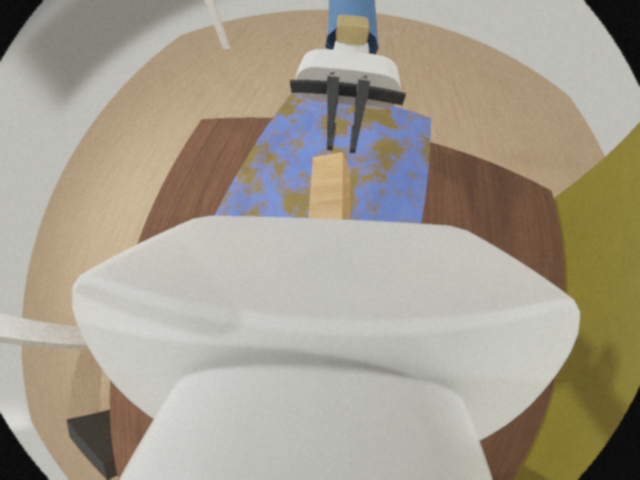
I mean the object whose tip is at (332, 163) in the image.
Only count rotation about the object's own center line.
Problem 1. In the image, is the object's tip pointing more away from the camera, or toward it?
Away

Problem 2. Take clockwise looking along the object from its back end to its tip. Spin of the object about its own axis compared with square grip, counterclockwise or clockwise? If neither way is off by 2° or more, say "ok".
Counterclockwise

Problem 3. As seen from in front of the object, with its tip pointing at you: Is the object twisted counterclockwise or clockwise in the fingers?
Clockwise
